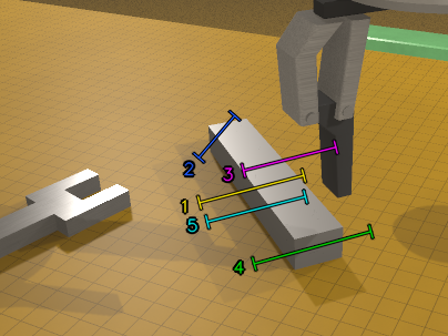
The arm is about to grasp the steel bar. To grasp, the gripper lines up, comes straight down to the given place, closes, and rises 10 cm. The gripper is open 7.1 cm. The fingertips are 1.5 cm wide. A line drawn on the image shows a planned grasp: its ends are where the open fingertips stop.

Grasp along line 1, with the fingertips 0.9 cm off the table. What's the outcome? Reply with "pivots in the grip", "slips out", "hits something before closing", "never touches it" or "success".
success
